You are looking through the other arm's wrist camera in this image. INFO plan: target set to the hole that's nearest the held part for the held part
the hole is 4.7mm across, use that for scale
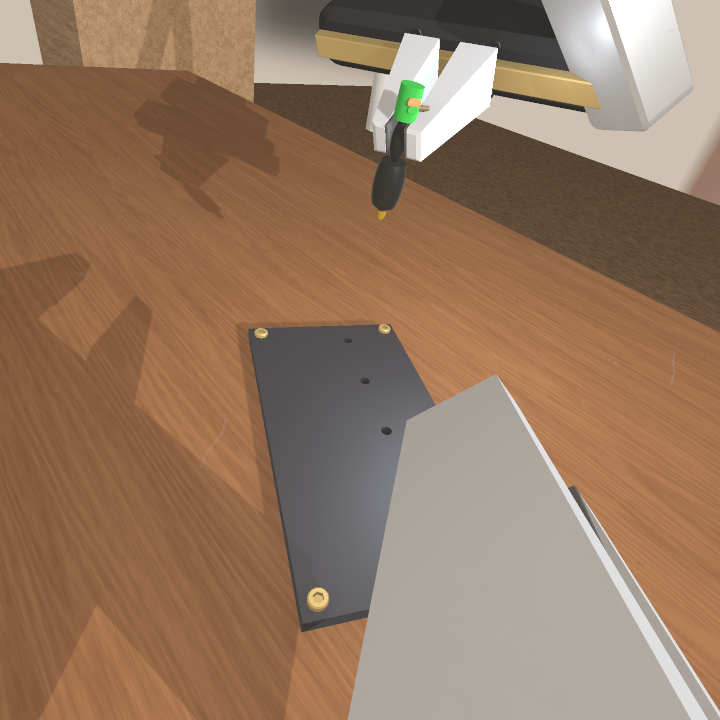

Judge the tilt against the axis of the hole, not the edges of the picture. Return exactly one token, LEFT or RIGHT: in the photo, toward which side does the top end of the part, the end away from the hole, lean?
RIGHT
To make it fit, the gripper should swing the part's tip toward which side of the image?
Right
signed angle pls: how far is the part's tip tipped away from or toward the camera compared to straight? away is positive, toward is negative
+7°
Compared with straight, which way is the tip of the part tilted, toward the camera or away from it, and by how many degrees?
Away from the camera, 7°
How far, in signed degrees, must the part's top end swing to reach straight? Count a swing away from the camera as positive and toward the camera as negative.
+7°
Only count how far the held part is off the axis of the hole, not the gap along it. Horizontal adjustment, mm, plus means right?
-4.6 mm
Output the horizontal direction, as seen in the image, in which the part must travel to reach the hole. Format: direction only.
left
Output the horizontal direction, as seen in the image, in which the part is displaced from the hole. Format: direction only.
right
